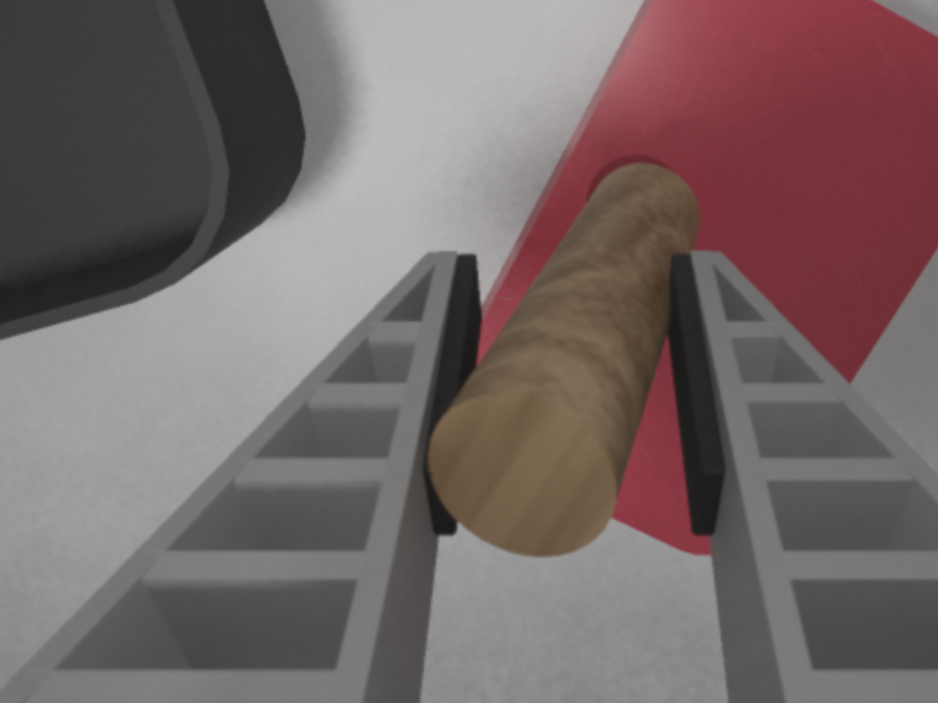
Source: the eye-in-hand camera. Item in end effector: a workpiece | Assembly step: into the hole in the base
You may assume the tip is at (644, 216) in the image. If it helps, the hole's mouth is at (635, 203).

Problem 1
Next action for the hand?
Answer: Tilt the workpiece's rear end 14° to the right and 8° toward the top of the picture, pivoting on its tip. Move the workpiece 3.7 mm toward the bottom of the picture. Then guide it straight in.
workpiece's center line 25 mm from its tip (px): (608, 292)
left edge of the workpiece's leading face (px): (590, 211)
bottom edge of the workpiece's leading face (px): (645, 266)
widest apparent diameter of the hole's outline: 99 px
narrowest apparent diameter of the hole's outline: 95 px
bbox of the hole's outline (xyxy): [586, 154, 684, 250]
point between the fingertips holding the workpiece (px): (574, 285)
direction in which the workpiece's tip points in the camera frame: [0.25, -0.35, 0.91]

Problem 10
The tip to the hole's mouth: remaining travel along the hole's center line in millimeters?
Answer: Unclear from nearly end-on: roughly 14 to 30 mm. A side view would help.
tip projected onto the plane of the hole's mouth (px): (633, 182)
